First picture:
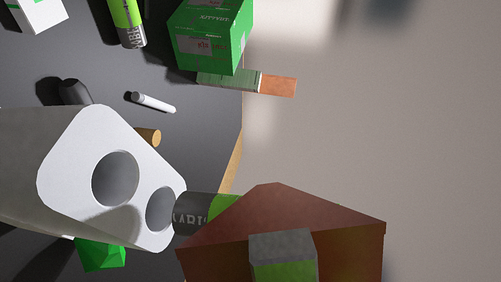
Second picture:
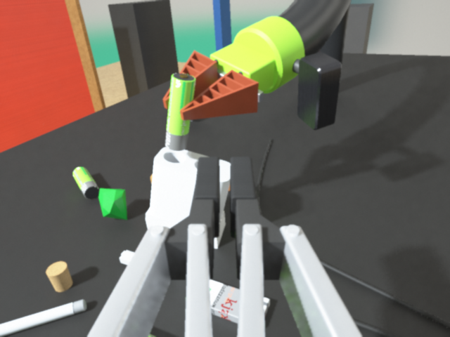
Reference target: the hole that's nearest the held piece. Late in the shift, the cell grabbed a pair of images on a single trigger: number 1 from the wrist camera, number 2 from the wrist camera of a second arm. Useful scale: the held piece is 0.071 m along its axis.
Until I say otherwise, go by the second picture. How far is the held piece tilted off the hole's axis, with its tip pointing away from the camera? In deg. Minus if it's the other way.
0
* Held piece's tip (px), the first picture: [184, 212]
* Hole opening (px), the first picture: [162, 209]
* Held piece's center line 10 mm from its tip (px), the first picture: [203, 214]
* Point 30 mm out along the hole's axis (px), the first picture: [216, 216]
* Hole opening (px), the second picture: [174, 156]
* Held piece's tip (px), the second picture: [175, 145]
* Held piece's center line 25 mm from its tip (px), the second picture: [178, 123]
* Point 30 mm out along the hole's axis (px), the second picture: [177, 130]
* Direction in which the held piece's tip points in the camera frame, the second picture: [-0.18, 0.83, 0.54]
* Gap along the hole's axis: 12.9 mm
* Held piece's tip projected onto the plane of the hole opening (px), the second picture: [174, 156]
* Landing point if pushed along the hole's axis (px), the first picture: [162, 209]

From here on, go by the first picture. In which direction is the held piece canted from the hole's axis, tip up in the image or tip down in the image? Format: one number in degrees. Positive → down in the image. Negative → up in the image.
0
